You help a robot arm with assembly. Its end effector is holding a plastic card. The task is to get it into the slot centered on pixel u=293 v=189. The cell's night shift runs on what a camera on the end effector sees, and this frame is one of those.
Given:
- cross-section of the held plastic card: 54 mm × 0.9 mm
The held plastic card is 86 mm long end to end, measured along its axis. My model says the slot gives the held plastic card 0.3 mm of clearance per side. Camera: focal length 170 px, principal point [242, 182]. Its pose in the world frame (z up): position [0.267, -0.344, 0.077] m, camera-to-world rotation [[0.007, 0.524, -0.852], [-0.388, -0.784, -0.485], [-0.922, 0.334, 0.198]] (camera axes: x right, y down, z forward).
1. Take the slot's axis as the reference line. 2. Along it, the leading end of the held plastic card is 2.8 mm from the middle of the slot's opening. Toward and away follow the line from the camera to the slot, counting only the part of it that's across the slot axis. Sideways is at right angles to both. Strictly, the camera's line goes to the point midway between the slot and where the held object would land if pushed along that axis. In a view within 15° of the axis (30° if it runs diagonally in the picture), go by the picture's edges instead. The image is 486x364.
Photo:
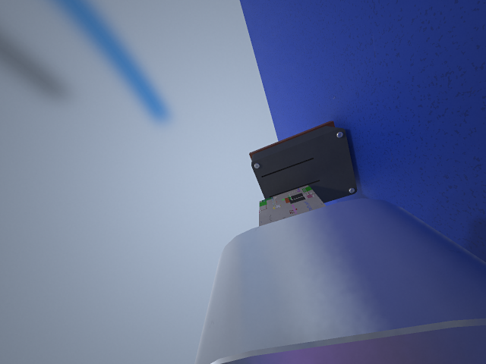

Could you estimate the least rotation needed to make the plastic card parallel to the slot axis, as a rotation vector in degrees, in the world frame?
[0, 0, -4]
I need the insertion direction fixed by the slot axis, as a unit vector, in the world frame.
[-0.98, -0.19, 0.00]
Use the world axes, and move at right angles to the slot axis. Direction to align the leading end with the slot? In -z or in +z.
-z
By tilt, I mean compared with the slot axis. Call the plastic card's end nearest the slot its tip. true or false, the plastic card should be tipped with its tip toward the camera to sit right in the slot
true
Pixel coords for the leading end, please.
[283, 193]
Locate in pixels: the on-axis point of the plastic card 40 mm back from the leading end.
[289, 211]
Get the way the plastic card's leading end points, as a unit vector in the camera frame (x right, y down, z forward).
[0.09, -0.30, 0.95]
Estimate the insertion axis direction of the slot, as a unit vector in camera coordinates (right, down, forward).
[0.07, -0.36, 0.93]
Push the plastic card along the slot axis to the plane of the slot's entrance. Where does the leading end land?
[282, 192]
